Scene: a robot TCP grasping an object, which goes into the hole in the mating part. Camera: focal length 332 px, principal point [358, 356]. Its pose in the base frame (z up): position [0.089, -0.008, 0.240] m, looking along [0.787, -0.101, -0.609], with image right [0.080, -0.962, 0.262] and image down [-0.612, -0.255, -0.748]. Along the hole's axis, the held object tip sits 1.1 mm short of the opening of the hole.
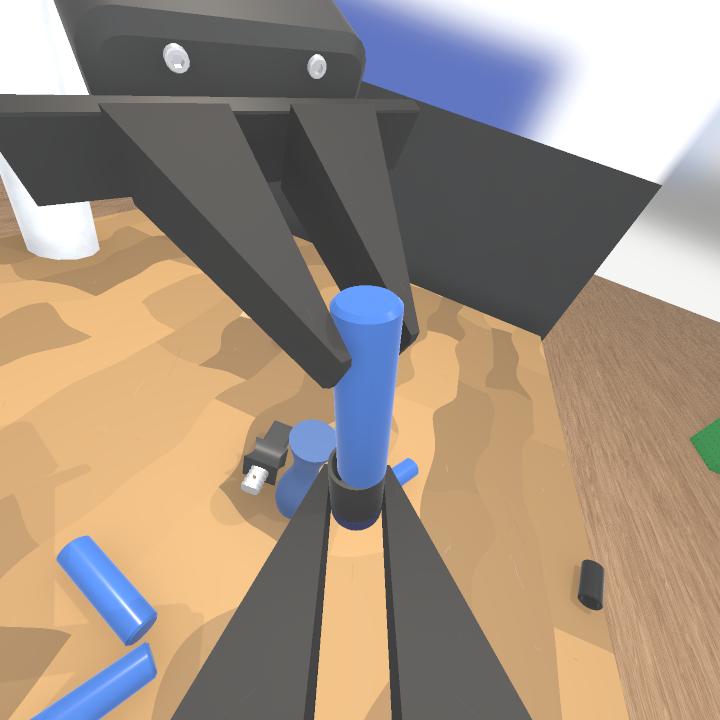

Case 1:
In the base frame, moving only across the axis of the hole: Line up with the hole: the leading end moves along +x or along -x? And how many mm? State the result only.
+x, 2.4 mm

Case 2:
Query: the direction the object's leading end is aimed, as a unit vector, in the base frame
[0.00, -0.25, -0.97]

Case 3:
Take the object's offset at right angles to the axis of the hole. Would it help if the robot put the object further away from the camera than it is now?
Yes

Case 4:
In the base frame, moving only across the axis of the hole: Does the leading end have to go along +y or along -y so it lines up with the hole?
+y

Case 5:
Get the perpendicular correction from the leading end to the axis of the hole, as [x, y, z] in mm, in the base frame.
[2.4, 1.7, -0.4]

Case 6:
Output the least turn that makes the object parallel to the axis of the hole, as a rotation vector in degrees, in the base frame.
[0, 0, 0]
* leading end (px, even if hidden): [361, 467]
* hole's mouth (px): [356, 463]
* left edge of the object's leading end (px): [341, 467]
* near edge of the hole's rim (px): [356, 486]
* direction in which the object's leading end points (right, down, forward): [-0.01, 0.79, 0.61]
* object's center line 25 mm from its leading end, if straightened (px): [363, 416]
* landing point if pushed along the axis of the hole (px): [361, 469]
